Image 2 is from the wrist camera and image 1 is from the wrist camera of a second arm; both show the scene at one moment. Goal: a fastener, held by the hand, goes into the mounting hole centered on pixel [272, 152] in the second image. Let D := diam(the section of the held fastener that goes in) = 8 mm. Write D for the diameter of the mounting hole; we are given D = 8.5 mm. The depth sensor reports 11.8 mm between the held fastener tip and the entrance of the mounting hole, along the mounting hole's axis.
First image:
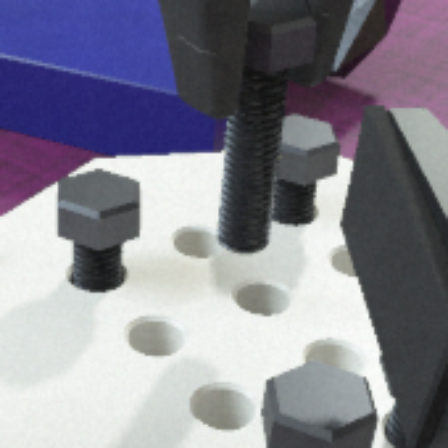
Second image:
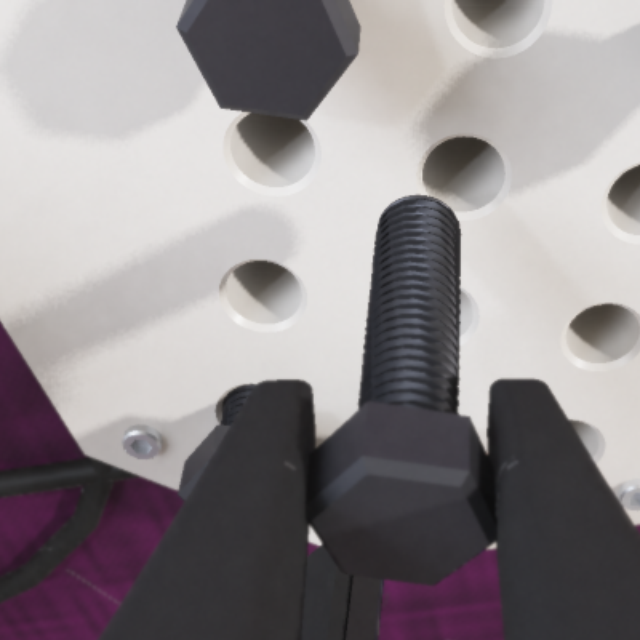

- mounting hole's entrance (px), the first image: (156, 335)
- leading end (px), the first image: (242, 239)
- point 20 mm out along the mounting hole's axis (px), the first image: (163, 219)
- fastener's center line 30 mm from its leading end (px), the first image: (261, 54)
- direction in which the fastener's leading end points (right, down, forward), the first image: [0.02, 0.86, 0.52]
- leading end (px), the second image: (418, 229)
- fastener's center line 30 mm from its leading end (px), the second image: (405, 459)
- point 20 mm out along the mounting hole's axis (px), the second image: (251, 264)
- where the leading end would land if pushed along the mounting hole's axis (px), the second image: (418, 166)
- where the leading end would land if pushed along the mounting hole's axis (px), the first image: (235, 303)
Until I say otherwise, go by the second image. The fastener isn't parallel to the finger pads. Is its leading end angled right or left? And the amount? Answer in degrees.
right, 3°
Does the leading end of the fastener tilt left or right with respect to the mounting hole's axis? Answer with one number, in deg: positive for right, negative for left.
2
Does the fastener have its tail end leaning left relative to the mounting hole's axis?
yes
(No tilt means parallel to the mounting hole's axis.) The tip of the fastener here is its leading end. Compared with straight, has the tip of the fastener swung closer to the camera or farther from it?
closer
